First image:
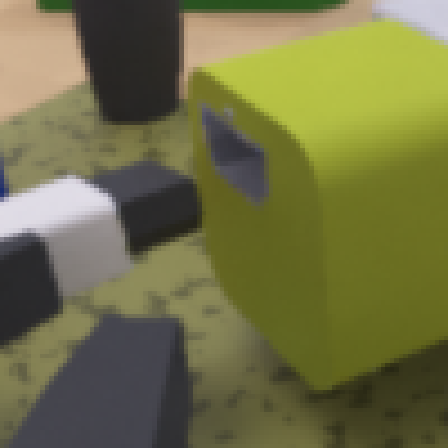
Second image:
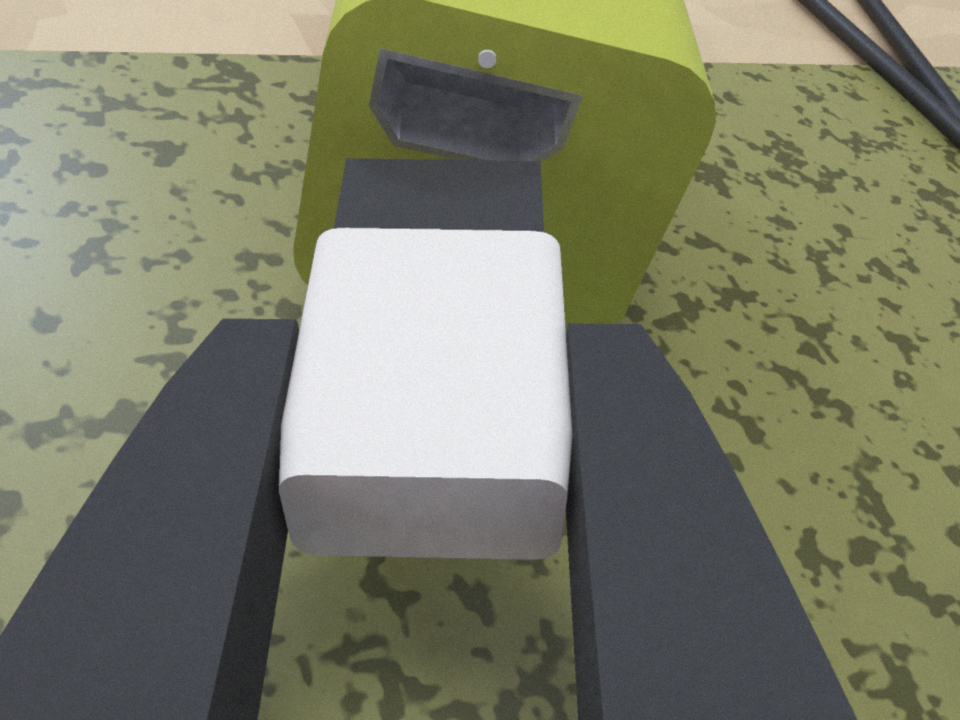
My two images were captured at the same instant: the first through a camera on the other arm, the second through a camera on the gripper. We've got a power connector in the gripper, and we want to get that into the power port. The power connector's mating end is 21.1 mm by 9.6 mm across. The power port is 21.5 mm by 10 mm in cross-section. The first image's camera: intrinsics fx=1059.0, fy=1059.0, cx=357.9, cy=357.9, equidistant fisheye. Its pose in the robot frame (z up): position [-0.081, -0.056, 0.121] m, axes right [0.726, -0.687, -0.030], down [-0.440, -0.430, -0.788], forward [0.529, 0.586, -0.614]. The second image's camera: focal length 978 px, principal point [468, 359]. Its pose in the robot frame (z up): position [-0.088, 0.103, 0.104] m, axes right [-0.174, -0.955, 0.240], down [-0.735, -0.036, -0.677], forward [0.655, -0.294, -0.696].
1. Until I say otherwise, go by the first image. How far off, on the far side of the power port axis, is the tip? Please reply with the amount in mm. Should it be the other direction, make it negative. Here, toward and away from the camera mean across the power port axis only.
3.7
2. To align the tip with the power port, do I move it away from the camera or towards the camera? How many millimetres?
towards, 3.7 mm
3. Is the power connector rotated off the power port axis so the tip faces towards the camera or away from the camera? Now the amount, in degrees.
towards, 1°
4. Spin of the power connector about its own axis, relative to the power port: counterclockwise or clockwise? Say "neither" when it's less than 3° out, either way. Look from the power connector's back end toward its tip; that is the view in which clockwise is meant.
counterclockwise
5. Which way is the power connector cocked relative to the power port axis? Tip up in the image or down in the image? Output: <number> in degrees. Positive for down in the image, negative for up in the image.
-1
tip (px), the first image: [177, 194]
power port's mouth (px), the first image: [234, 157]
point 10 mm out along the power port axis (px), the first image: [177, 175]
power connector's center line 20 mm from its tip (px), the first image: [63, 236]
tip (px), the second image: [444, 194]
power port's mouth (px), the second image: [470, 117]
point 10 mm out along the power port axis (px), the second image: [468, 167]
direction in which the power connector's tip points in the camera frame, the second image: [0.02, -0.73, 0.68]
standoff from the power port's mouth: 9.8 mm
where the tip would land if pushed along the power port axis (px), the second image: [446, 145]
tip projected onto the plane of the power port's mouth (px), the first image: [231, 177]
